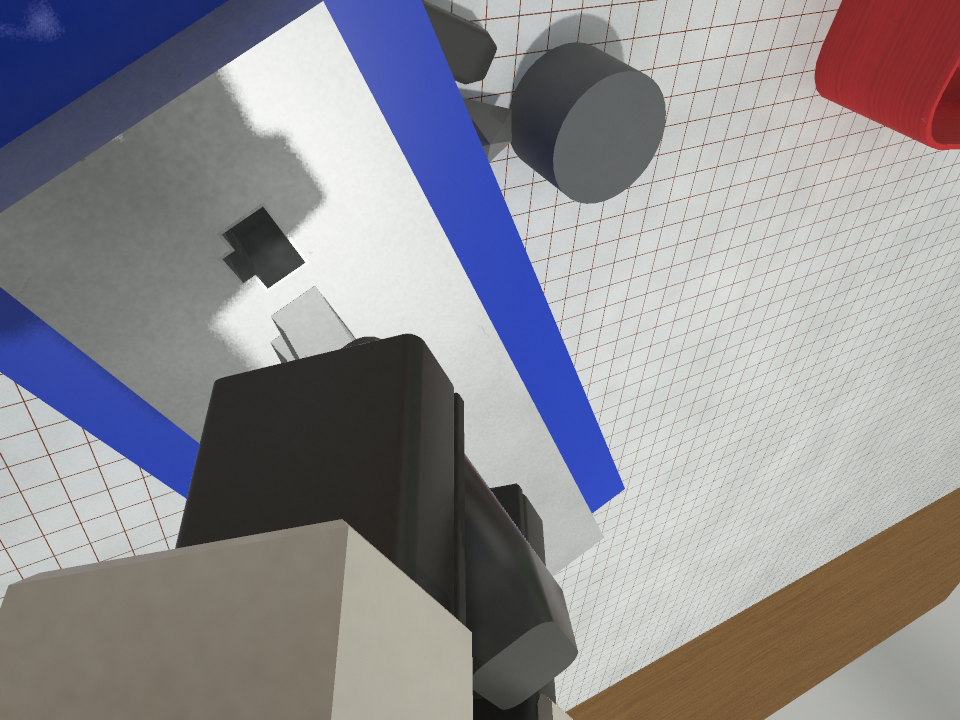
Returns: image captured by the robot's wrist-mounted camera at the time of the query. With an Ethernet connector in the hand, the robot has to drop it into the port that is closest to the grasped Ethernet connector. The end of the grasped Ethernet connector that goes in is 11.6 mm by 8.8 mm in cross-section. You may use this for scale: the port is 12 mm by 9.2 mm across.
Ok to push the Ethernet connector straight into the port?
Yes. It's lined up and straight, so push it straight in.
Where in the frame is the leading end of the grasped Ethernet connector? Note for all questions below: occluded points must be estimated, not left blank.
[315, 327]
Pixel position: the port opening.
[265, 249]
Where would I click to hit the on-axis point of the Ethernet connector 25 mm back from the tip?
[395, 457]
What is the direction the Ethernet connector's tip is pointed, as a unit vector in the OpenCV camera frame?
[-0.49, -0.59, 0.65]
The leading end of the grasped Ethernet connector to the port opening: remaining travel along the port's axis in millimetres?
20.6 mm
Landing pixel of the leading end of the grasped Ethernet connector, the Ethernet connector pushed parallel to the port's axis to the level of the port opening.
[266, 249]
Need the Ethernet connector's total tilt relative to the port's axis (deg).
0.1
